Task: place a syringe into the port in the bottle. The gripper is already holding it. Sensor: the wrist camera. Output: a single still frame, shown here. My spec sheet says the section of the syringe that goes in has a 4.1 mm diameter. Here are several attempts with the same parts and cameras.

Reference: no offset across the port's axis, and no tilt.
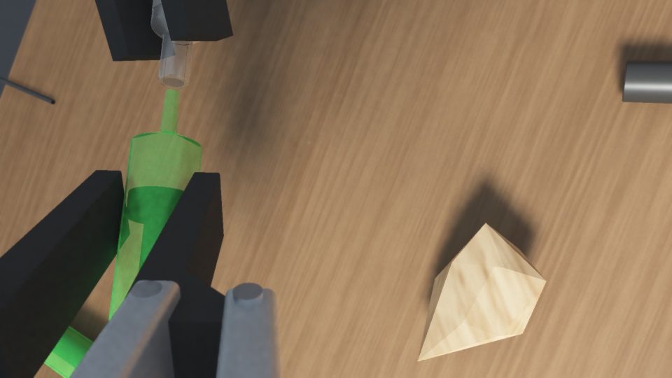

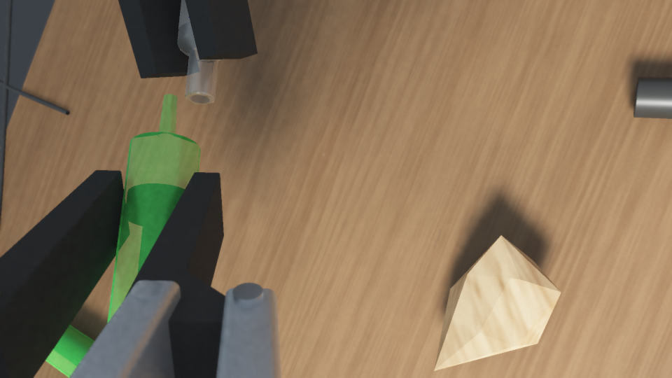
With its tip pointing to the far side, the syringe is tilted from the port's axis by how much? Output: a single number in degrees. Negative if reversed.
5

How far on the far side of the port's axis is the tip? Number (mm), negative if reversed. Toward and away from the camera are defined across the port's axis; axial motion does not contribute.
0

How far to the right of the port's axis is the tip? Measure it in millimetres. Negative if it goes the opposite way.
-7

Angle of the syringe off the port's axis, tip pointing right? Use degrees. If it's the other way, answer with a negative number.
-1

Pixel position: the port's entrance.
(200, 99)

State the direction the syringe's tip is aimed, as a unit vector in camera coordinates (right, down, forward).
[-0.02, -0.93, 0.37]

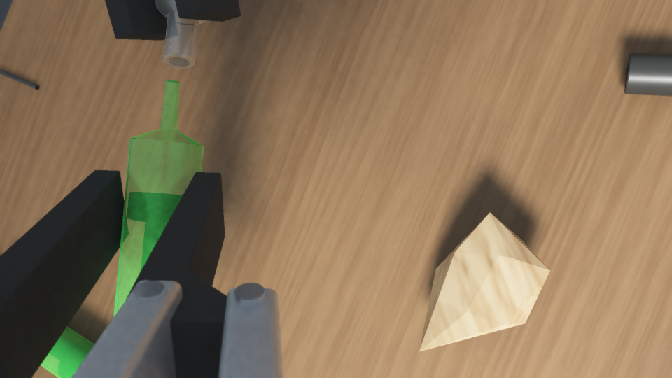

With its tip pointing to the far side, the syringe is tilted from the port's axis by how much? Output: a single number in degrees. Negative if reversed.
-18

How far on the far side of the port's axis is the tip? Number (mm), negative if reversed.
-3

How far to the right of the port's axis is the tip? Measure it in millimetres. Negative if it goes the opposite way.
-1

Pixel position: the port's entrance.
(179, 62)

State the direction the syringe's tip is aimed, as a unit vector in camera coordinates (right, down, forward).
[0.10, -0.99, -0.03]

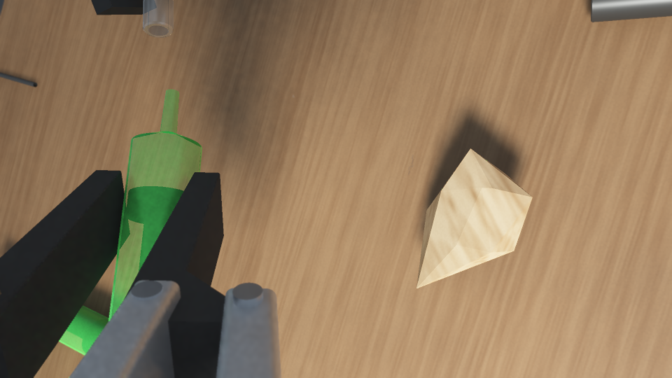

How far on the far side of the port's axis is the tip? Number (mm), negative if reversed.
-1

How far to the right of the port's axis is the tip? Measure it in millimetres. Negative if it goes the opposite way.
4

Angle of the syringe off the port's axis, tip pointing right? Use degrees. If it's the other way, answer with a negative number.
5

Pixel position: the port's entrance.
(158, 30)

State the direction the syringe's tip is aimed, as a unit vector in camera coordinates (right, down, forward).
[0.02, -0.96, 0.28]

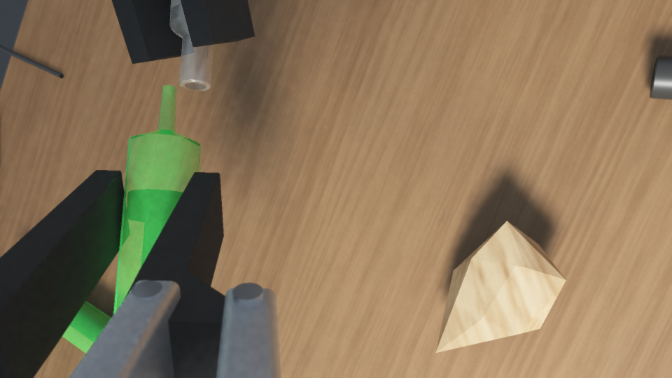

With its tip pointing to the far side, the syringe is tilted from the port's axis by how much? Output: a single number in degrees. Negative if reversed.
0

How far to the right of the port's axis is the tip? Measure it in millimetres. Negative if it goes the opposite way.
-6

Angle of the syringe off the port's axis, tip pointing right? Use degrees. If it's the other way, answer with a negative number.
0

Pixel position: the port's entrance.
(195, 86)

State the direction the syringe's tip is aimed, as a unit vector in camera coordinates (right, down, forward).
[0.02, -0.98, 0.18]

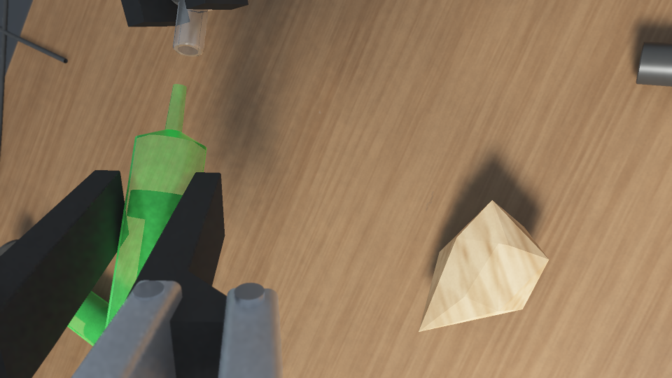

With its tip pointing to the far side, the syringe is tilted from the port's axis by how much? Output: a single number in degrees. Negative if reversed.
-6

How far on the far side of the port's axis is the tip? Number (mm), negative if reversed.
-3

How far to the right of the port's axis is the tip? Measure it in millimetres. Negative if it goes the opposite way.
-1

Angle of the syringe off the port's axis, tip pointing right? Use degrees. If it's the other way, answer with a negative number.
1

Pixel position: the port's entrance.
(188, 50)

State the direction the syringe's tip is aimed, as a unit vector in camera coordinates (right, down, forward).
[0.11, -0.99, 0.13]
